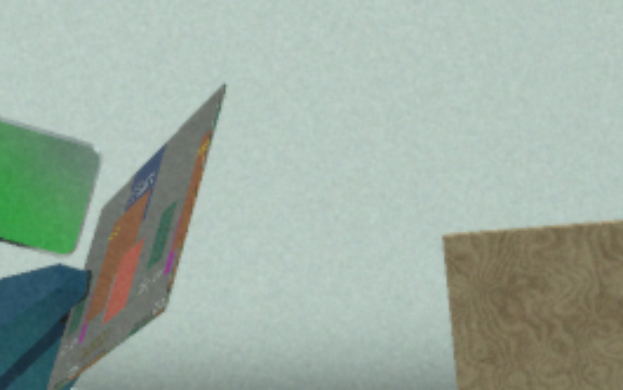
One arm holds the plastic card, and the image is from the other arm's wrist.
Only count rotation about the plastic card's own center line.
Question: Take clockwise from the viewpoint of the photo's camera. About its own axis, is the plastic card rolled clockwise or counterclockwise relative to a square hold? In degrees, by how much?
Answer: 8 degrees clockwise

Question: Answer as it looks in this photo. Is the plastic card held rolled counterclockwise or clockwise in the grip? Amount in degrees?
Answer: 8 degrees clockwise

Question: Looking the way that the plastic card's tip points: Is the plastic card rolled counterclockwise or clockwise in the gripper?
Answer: counterclockwise
